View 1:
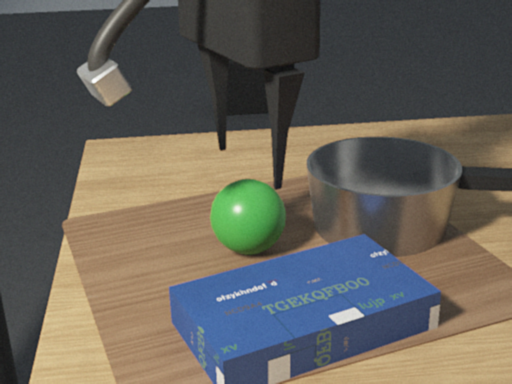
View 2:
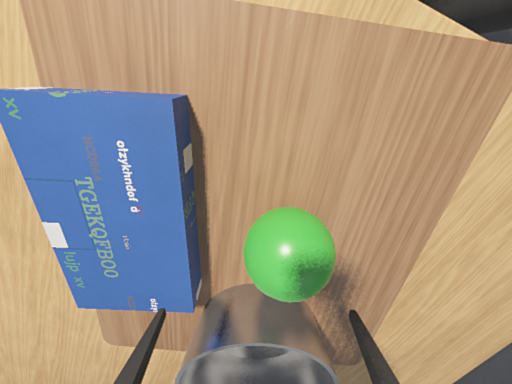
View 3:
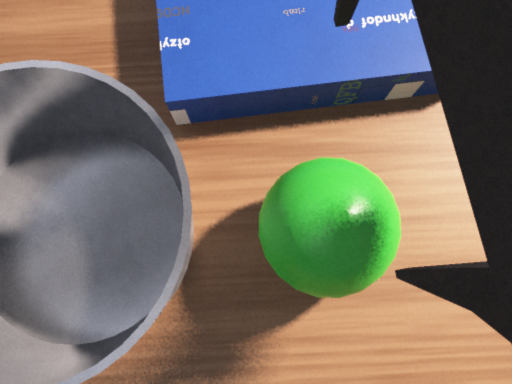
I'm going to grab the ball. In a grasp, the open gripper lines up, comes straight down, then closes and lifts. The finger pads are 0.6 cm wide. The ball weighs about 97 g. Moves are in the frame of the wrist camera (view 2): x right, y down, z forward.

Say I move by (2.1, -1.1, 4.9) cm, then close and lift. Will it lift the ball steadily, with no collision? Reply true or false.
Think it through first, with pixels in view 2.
Open fingertips: (221, 260) and (351, 261)
Their height above the table: 4.2 cm
Way in: clear.
The fingers overlap it by 2.6 cm from their tips.
Width at the pads: 6.4 cm
Once gripped, the pads press on it about 10° from head-on.
Weight: about 97 g
Center of mass: (288, 252), 0.2 cm horizontally from the middle of where it's gripped
The pads can hold that.
Answer: true
